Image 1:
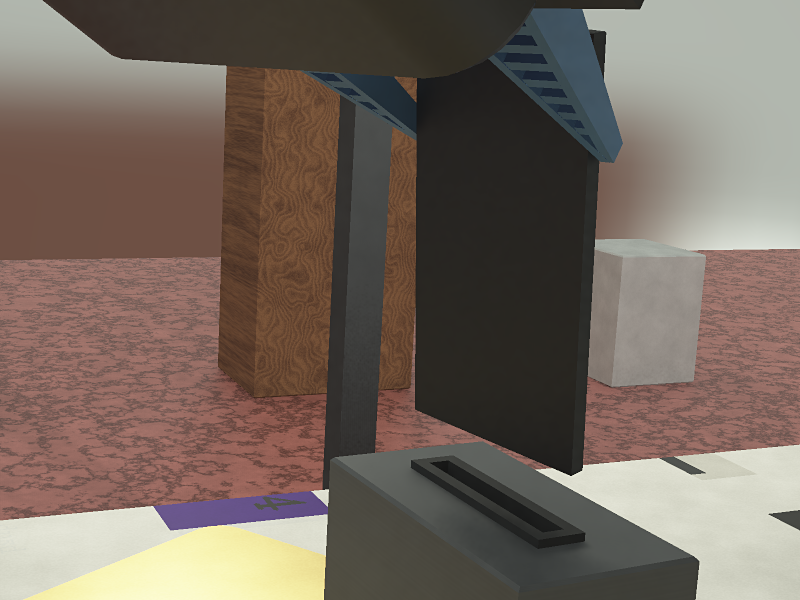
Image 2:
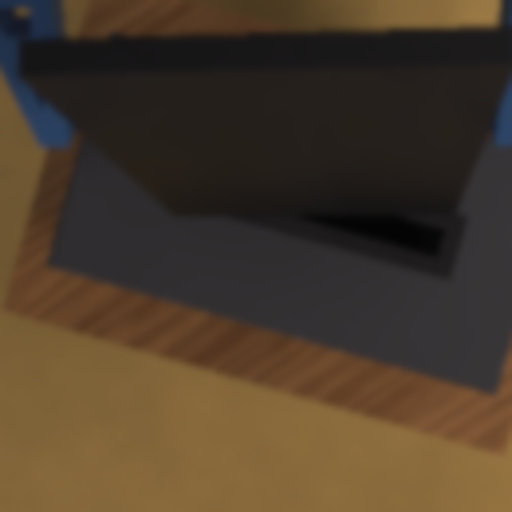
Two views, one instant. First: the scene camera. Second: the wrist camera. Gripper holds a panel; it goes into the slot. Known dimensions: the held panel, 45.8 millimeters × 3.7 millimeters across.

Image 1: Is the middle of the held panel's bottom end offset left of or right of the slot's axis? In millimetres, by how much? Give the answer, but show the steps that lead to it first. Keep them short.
Tip at [494, 439], slot at [492, 493]
Gap along the axis ≈ 12.5 mm
Pushed straight in, it lands at [490, 493]
Its miss has a component of 1.5 px left
Scale that way ≈ 4.55 px/mm
Offset = 1.5 / 4.55 = 0.3 mm
Final answer: Left, 0.3 mm
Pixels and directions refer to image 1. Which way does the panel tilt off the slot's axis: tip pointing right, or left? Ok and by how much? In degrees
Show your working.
Tip at [494, 439]
50 mm back along its center line: [500, 218]
If it were straight, that would be at [510, 211]
The difference has a component of 9.2 px left
At about 4.81 px/mm, that's 9.2 / 4.81 = 1.9 mm
Its rear end leans asin(1.9 / 50) = 2° that way, so its tip points right
Final answer: Right, 2°
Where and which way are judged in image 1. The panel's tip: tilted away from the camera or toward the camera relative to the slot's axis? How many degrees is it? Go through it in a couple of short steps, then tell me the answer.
If it were straight, the panel would be seen about 73° from end-on
It's seen about 64° from end-on
Its rear end leans 73 - 64 = 9° toward the camera, so its tip points away from the camera
Final answer: Away, 9°
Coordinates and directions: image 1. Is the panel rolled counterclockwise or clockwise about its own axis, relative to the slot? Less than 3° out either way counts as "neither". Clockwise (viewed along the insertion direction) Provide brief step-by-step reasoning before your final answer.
Across its tip, its midline runs from [420, 407] to [576, 474]
Matched to the slot, that would run from [442, 401] to [553, 482]
So it's rolled about 16° counterclockwise
Final answer: Counterclockwise
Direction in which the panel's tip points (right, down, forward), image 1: [0.00, 0.94, 0.33]
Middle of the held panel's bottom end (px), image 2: [313, 204]
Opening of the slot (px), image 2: [309, 206]
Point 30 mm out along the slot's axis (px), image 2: [313, 203]
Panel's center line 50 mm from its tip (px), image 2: [292, 141]
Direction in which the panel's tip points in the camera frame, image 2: [0.11, 0.13, 0.98]
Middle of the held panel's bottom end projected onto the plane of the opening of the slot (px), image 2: [311, 205]
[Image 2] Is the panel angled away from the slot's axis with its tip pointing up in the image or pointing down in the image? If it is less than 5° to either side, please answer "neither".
Down
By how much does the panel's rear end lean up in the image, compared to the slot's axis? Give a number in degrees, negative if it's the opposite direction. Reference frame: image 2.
+8
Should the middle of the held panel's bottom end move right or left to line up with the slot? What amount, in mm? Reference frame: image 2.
Left, 0.3 mm
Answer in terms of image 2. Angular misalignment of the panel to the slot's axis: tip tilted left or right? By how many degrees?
Right, 4°
